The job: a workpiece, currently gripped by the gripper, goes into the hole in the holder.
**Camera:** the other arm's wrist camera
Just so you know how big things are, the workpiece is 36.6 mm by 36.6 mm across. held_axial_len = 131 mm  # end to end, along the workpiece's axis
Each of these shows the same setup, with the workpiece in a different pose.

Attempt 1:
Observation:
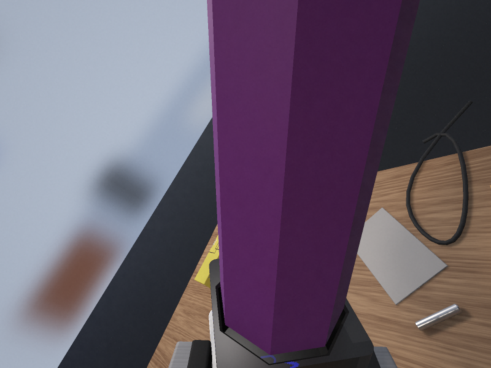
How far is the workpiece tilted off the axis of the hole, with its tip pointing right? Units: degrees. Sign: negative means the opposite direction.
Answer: 0.0
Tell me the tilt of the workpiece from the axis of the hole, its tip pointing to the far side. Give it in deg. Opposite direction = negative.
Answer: 0.0
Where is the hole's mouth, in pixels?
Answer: x=279, y=298

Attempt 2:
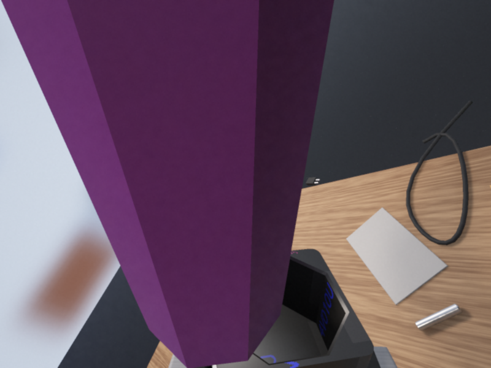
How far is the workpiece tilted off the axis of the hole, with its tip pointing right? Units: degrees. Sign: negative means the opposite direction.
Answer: -0.3
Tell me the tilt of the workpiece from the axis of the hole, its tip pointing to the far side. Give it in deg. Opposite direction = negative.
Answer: 11.1
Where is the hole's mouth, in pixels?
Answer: x=279, y=298

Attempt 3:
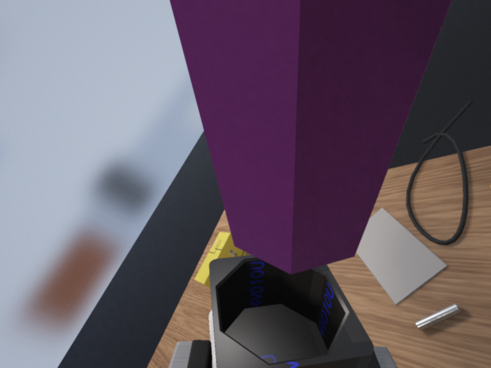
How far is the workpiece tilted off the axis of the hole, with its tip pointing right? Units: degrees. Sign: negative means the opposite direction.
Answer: 2.4
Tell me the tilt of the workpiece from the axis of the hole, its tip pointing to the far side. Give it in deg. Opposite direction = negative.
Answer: 21.1
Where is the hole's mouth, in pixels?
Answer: x=279, y=298

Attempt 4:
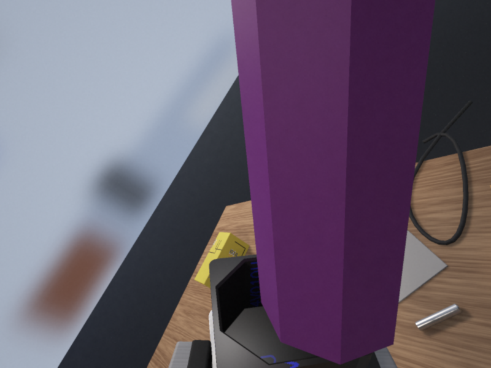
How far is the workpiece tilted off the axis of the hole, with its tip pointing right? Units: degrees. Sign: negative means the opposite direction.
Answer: 7.7
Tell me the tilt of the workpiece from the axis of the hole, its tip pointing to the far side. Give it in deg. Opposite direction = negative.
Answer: -4.9
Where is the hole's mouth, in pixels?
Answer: x=279, y=298

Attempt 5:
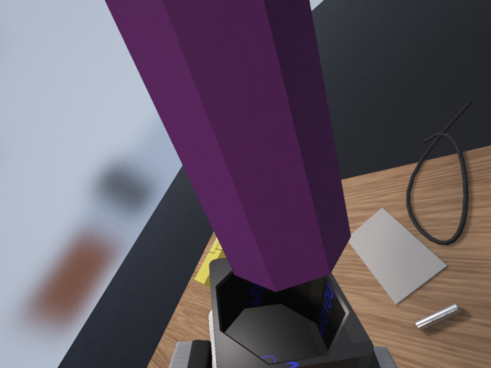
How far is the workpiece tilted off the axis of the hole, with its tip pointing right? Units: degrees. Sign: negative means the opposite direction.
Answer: 17.4
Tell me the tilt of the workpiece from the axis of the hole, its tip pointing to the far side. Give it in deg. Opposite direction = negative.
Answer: 4.9
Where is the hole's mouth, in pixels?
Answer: x=279, y=298

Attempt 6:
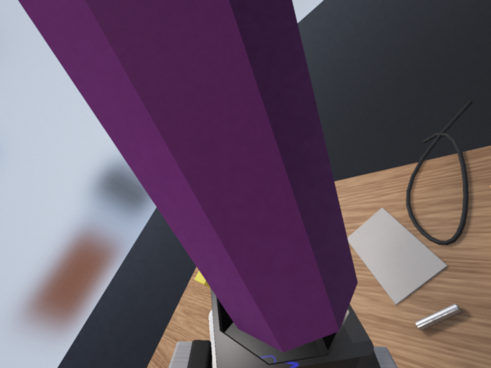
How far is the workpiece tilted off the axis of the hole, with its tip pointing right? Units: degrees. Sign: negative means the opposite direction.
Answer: 18.9
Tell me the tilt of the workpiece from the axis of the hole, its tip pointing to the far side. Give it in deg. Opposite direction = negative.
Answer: 9.1
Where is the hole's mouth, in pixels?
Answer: x=279, y=298

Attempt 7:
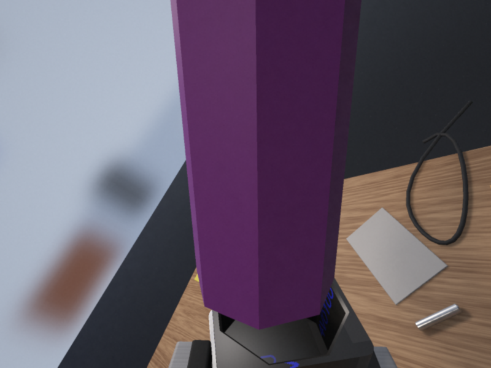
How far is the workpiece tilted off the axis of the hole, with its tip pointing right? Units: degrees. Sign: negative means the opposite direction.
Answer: 2.8
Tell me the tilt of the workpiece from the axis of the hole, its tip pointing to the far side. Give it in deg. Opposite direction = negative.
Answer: -7.9
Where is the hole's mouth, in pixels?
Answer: x=279, y=298

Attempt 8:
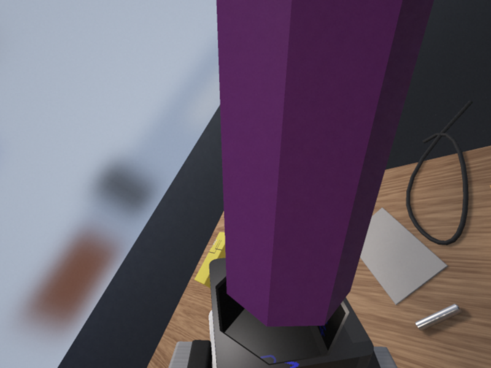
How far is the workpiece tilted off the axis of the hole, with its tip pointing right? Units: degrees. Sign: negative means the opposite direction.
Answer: -0.5
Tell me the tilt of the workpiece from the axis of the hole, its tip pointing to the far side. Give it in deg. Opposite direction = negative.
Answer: 2.2
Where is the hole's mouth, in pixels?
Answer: x=279, y=298
